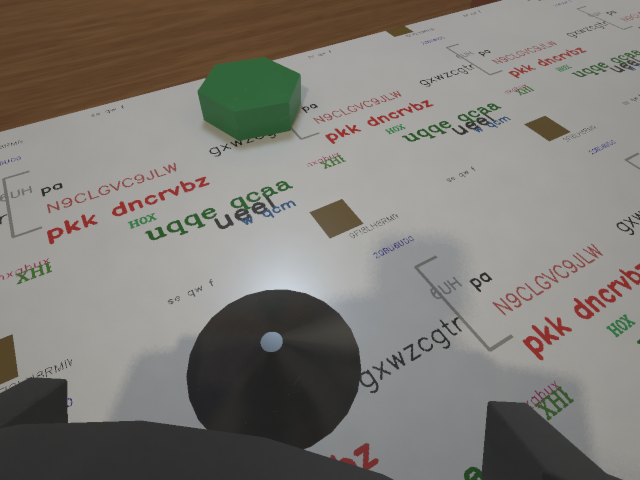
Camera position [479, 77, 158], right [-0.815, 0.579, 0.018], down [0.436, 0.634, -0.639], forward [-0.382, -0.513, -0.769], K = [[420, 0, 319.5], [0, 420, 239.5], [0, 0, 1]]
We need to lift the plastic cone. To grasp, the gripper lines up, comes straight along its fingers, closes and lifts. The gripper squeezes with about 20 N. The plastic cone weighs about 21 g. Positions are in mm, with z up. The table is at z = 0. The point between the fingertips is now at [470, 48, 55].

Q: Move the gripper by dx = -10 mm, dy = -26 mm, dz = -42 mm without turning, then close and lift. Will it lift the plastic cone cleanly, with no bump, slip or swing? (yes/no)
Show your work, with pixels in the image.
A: Open fingertips: [129, 376] and [406, 390]
Their height above the table: 12 mm
Way in: clear.
The fingers overlap it by 2 mm from their tips.
They meet a corner or a slope.
That's too steep for friction to hold.
Answer: no

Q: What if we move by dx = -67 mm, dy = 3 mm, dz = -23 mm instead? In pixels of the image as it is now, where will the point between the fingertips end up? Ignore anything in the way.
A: [457, 334]

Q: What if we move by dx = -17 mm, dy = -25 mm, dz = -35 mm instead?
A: [284, 366]

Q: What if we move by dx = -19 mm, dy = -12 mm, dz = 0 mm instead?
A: [311, 346]
